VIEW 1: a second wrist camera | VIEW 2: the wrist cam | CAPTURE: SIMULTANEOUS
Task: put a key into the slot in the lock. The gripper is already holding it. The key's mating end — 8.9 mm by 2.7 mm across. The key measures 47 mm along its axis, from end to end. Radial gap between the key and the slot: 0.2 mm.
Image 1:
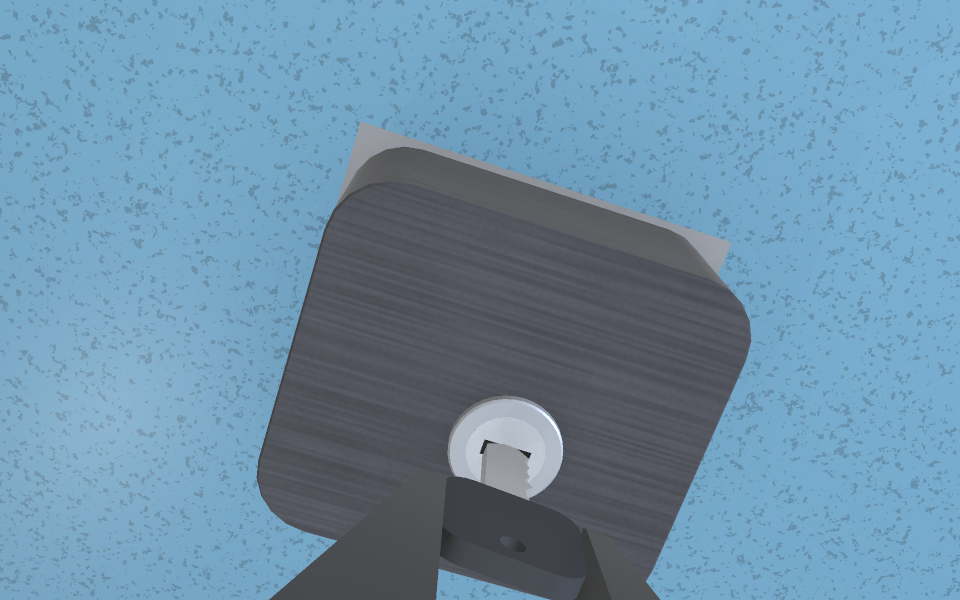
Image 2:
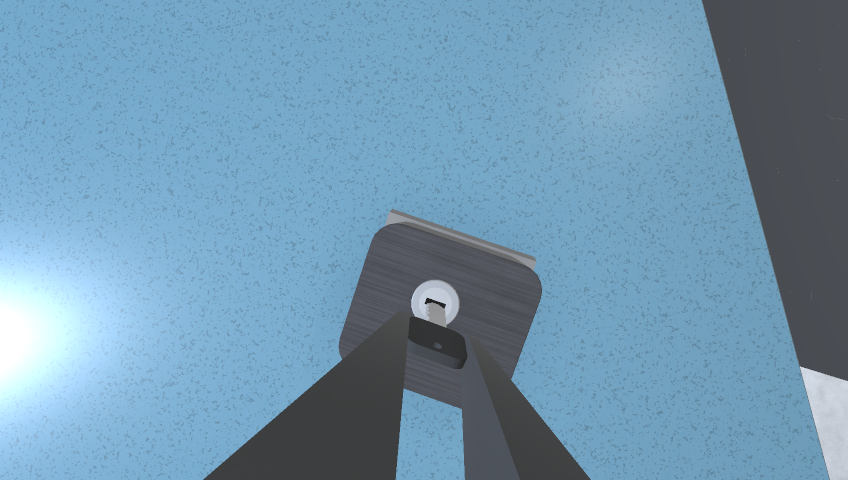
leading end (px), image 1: (507, 452)
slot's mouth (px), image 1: (505, 453)
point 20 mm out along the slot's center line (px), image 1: (509, 508)
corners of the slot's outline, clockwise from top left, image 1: (484, 439), (531, 452), (526, 466), (479, 453)
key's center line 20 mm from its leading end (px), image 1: (507, 495)
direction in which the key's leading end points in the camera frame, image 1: [0.03, -0.19, 0.98]
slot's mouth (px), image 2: (435, 304)
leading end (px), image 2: (434, 306)
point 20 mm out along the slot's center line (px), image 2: (433, 315)
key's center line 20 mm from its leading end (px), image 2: (434, 324)
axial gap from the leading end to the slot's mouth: 1 mm
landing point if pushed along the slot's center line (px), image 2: (434, 305)
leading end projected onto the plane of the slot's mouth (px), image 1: (507, 449)

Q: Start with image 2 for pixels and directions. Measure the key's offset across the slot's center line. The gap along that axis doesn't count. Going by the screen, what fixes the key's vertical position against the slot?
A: Bring it higher

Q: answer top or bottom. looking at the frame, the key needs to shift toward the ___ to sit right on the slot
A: top

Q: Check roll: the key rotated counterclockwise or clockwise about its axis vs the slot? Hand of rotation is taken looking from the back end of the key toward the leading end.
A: clockwise

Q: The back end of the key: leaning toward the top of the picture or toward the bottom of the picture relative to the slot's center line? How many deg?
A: 7° down

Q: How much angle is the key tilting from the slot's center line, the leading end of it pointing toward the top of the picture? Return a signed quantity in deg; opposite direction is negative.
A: 7

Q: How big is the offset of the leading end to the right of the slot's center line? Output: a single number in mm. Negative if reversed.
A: 0

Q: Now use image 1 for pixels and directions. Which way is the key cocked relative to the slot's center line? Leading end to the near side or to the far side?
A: far side
